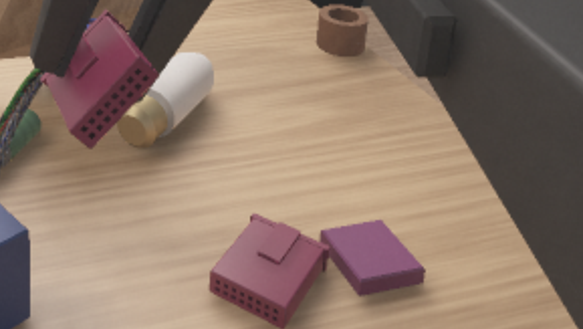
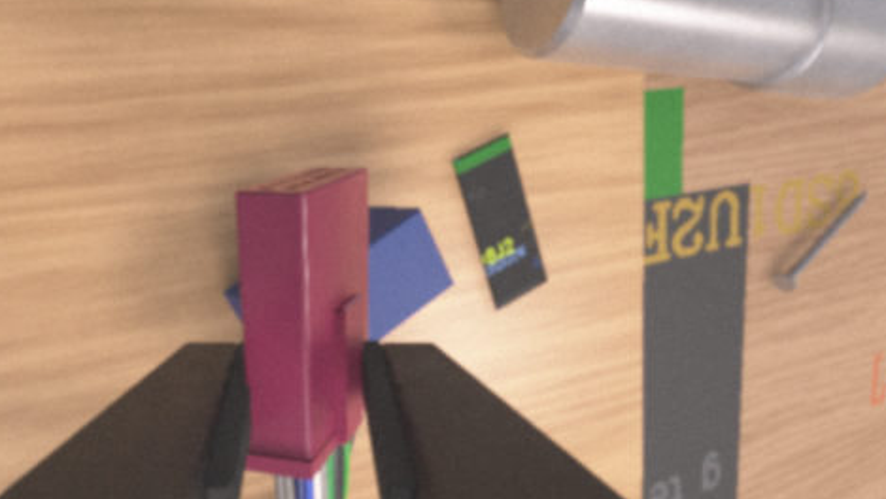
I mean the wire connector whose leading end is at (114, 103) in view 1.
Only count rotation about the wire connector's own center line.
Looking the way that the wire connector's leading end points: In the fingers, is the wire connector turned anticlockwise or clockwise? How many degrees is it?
19.5° anticlockwise

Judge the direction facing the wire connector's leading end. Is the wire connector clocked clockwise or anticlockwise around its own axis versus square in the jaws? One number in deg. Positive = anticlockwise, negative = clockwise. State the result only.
-19.5

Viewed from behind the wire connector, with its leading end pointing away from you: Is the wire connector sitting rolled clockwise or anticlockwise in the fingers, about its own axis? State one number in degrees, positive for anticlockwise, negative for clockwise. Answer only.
19.5

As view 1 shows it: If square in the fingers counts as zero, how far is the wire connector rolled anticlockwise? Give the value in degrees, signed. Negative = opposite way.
-19.5
